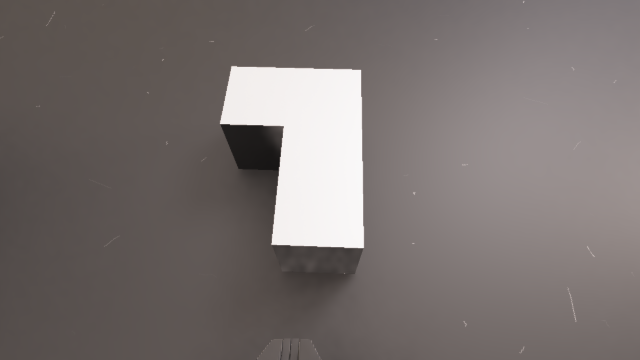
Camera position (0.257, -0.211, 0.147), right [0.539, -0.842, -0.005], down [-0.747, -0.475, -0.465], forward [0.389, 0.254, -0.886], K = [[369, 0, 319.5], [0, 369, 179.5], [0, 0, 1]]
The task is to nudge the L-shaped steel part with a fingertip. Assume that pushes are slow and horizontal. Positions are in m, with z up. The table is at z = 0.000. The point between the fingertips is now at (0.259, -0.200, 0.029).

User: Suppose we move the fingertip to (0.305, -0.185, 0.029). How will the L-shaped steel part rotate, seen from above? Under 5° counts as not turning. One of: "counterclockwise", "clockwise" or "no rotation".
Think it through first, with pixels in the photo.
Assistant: The push goes from (291, 344) to (333, 197).
In the photo, it goes mostly up.
The center of mass is at (306, 157). Projected to the push's height, it's at (305, 140).
The push's line passes right of the center of mass.
Pushing up, right of the center of mass, turns it counterclockwise.
Answer: counterclockwise

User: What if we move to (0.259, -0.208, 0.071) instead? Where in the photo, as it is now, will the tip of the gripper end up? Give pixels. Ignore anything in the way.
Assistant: (311, 355)
